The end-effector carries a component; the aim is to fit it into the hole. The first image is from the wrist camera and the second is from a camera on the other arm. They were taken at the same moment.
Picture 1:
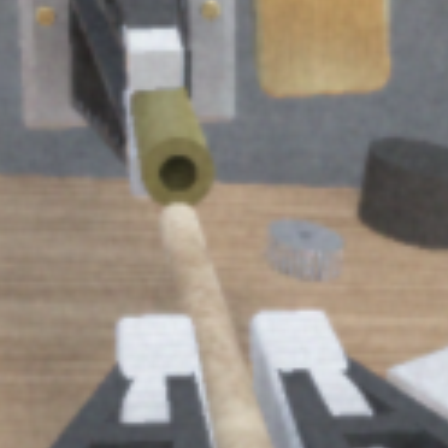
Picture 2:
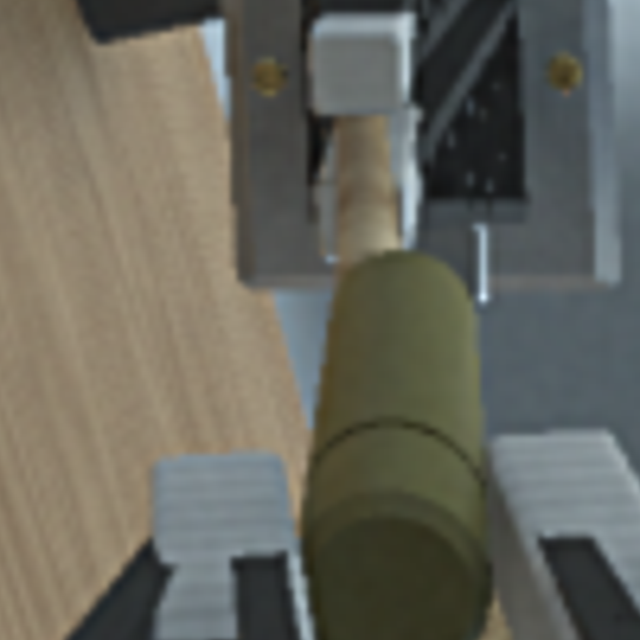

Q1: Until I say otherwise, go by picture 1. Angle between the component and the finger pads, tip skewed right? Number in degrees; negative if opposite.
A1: -3
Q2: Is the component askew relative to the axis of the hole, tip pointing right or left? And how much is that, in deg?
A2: 1° left
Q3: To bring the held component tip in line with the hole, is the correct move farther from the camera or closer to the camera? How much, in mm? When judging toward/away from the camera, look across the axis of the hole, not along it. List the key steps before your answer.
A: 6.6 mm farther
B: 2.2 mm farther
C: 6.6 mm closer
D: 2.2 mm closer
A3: Picture 1: tip at (177, 220), hole at (178, 173)
Picture 2: tip at (369, 285), hole at (402, 321)
Let g be the gap along the axis, d the offset away from picture 1's camera, and s the offset to the right in picture 1
s ≈ -1.6 mm
In picture 1 it looks 5.4 mm out along the axis: 0.33 g + 0.94 d + 0.02 s = 5.4
In picture 2 it looks -2.4 mm across the axis (right is positive): -0.99 d + 0.13 s = -2.4
Solving: g = 10.2 mm, d = 2.2 mm
Answer: D
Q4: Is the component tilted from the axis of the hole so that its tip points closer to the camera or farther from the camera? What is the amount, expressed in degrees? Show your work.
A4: Tip at (177, 220)
30 mm back along its center line: (214, 349)
If it were straight, that would be at (204, 335)
The difference has a component of 17.0 px farther from the camera
At about 9.87 px/mm, that's 17.0 / 9.87 = 1.7 mm
Its tail end leans asin(1.7 / 30) = 3° that way, so its tip points closer to the camera
Answer: 3° closer
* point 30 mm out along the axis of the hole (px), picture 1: (203, 266)
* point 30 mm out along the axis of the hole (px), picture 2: (407, 187)
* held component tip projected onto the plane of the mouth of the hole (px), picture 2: (365, 337)
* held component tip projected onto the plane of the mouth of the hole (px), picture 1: (170, 192)
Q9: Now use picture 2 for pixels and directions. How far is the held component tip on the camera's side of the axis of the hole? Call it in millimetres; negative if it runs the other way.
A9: -1.4
